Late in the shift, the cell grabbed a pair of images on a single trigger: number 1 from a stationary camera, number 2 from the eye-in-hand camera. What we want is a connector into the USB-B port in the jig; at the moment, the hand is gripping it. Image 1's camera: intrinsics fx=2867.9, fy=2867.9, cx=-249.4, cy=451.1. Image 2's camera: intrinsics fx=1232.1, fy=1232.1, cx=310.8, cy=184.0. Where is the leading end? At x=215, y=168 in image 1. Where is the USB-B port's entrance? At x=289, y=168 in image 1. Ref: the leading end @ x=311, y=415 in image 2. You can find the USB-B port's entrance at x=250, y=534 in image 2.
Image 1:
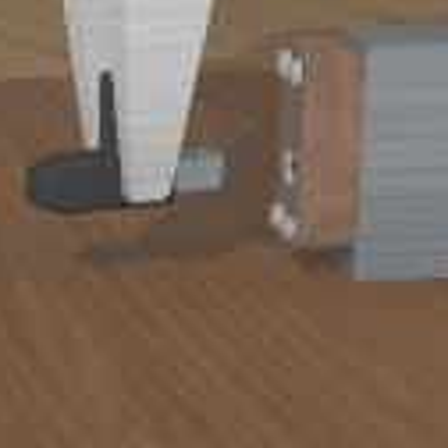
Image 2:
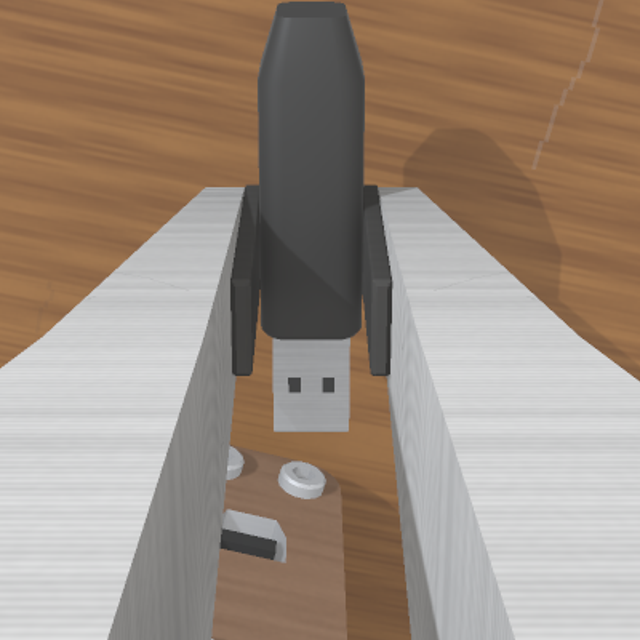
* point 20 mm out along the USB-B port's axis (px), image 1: x=200, y=171
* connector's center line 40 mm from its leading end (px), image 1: x=51, y=184
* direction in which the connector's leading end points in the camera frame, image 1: [0.95, -0.11, 0.29]
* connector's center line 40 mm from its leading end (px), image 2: x=311, y=55
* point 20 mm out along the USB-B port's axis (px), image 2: x=295, y=380
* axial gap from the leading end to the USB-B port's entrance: 16.1 mm
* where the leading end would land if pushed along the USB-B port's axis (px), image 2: x=274, y=538
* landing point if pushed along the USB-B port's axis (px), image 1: x=286, y=166
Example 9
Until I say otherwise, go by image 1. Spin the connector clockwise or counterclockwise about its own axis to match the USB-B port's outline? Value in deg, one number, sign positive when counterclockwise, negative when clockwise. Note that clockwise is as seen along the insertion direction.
0
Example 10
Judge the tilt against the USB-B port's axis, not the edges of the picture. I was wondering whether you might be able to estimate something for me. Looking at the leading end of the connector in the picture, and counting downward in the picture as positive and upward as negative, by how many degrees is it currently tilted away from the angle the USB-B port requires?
-3°
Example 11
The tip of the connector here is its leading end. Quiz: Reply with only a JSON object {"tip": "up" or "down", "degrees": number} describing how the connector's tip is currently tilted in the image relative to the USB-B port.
{"tip": "up", "degrees": 3}
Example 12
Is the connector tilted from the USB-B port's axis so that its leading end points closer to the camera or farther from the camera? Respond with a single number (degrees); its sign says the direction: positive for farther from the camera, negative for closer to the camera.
+14
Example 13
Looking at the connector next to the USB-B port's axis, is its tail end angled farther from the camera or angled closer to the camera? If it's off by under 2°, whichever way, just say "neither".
closer
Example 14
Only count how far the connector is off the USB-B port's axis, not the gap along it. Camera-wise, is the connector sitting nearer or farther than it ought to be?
farther
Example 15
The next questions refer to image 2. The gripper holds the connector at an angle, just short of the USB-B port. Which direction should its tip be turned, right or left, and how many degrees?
Left, 15 degrees
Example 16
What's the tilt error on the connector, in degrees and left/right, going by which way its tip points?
15° right
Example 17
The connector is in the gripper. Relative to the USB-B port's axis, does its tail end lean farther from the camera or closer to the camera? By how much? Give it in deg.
closer, 2°
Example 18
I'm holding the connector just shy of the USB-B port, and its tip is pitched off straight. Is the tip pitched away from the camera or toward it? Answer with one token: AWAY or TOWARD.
AWAY
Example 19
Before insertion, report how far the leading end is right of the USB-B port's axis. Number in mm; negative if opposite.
+2.8
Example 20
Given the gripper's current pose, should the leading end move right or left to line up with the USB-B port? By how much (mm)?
left, 2.8 mm
